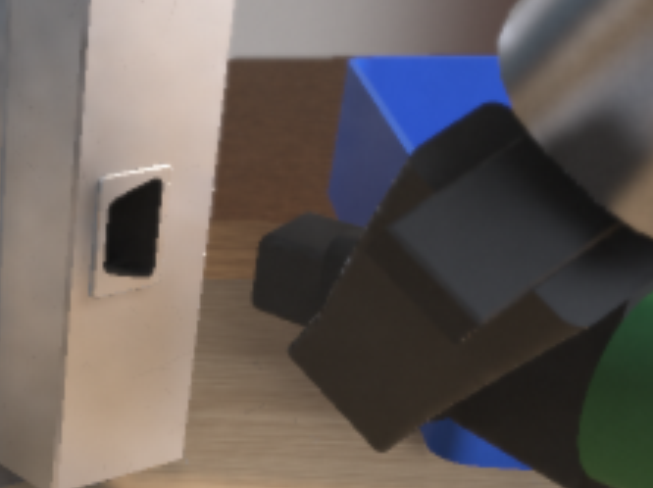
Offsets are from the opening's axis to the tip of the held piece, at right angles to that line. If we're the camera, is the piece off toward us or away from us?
away from us
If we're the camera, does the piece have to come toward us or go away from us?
toward us
